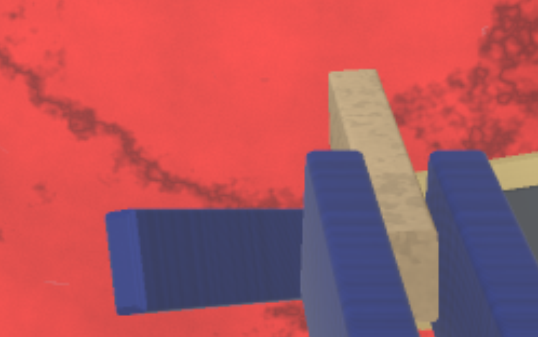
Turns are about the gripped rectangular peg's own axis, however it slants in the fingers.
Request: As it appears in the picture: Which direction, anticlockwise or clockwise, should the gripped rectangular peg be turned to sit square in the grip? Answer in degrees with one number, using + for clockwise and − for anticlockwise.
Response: 4
